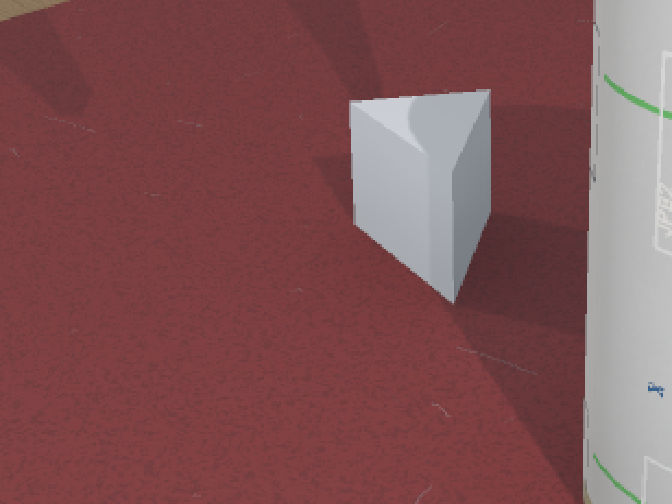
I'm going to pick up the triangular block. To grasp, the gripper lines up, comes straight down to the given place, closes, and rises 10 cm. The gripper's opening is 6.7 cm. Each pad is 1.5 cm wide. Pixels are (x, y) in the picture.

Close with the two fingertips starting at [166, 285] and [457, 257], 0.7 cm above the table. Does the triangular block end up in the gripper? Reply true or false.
false
